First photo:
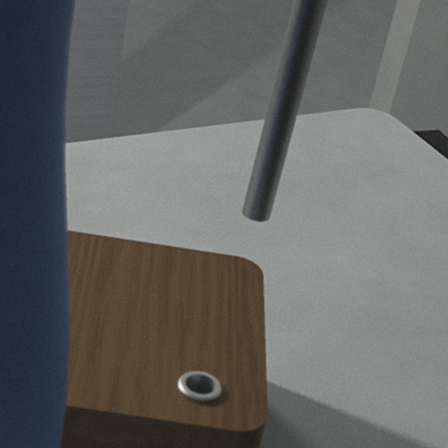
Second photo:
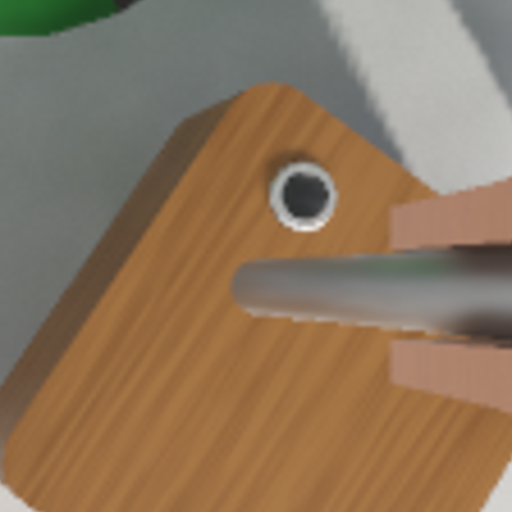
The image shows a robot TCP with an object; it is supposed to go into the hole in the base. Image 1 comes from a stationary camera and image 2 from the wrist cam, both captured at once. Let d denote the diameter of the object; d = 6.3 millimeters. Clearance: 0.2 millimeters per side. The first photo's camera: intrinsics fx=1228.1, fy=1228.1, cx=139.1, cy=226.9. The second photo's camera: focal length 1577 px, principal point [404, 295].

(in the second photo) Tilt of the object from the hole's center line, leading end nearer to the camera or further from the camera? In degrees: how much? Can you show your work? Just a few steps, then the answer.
If it were straight, the object would be seen about 16° from end-on
It's seen about 13° from end-on
Its rear end leans 16 - 13 = 3° nearer to the camera, so its leading end points further from the camera
So: Further, 3°

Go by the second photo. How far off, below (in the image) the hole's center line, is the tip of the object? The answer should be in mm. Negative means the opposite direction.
10.5

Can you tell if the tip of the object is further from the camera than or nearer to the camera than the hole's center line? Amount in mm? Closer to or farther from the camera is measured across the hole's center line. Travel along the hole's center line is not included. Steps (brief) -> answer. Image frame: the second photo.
The second photo: leading end at [257, 286], hole at [305, 195]
The first photo: leading end at [255, 214], hole at [200, 384]
Let g be the gap along the axis, d the offset away from the second photo's camera, and s the offset downward in the second photo
s ≈ 10.5 mm
In the second photo it looks -7.5 mm out along the axis: 0.31 g + 0.95 d - 0.07 s = -7.5
In the first photo it looks 38.5 mm out along the axis: 0.78 g - 0.47 d + 0.42 s = 38.5
Solving: g = 32.9 mm, d = -17.9 mm
So: Nearer, 17.9 mm
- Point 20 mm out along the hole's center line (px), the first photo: [215, 311]
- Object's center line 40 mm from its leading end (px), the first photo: [299, 44]
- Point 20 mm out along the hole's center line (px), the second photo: [353, 185]
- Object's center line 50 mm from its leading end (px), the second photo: [392, 290]
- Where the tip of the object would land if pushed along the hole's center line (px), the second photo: [189, 289]
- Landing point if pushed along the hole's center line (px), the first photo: [229, 333]
